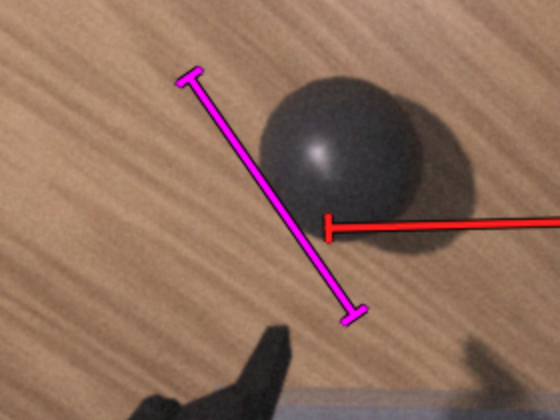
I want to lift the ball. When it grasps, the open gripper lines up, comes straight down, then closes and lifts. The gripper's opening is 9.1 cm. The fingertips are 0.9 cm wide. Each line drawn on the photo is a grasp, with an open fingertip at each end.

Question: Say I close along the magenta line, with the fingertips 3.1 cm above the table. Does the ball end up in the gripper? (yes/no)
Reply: no
